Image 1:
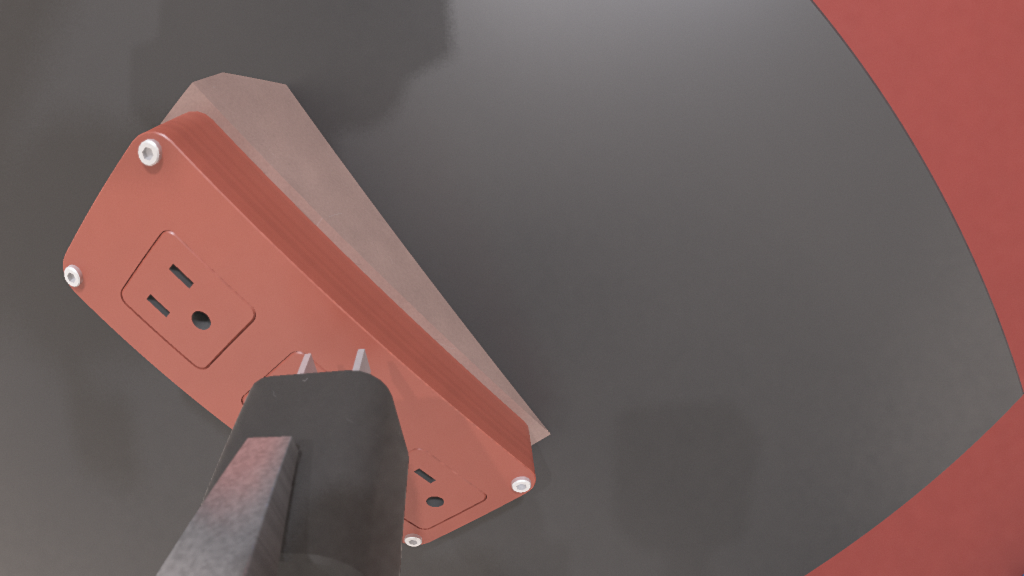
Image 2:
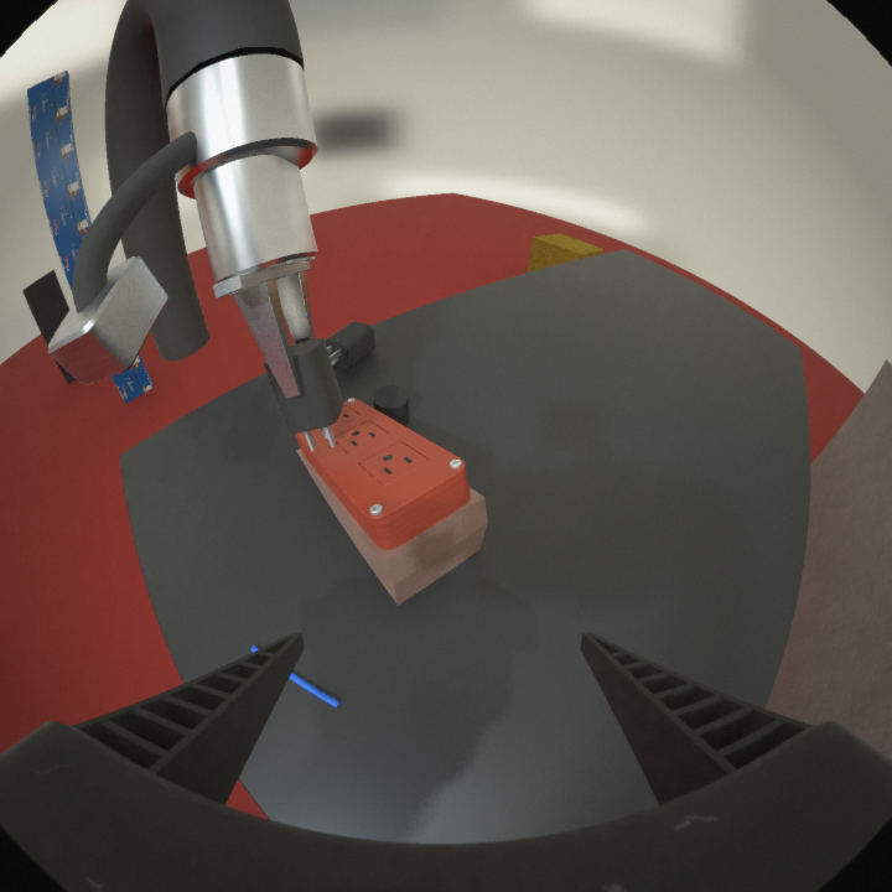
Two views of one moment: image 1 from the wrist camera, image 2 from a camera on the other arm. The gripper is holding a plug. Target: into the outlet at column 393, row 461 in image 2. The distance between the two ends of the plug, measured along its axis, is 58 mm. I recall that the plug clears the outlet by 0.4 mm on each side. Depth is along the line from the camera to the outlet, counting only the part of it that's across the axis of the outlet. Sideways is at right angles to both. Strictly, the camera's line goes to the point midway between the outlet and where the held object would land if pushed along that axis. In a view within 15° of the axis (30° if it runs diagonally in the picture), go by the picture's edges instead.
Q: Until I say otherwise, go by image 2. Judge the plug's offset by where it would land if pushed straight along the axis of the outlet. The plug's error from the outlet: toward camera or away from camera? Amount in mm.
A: Away from camera, 31.0 mm.

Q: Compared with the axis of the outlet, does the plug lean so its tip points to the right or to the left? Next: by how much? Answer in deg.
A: 0°

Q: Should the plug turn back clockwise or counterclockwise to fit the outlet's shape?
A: counterclockwise

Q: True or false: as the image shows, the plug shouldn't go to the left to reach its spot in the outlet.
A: True
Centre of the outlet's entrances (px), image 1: [184, 305]
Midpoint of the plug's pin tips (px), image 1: [343, 379]
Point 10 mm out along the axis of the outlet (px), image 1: [166, 327]
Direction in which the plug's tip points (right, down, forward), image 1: [-0.08, -0.52, 0.85]
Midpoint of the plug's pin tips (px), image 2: [325, 442]
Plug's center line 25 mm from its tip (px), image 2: [312, 404]
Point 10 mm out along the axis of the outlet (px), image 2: [388, 445]
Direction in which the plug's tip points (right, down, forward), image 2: [0.17, 0.84, 0.51]
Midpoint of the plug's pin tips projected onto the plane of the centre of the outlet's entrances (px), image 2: [330, 454]
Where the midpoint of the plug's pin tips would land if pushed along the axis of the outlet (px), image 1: [350, 356]

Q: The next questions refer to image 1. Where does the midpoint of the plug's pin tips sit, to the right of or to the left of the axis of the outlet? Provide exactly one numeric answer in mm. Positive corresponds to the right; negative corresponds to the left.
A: 42.8

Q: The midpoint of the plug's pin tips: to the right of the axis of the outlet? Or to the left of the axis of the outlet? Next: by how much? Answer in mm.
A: Right, 42.8 mm
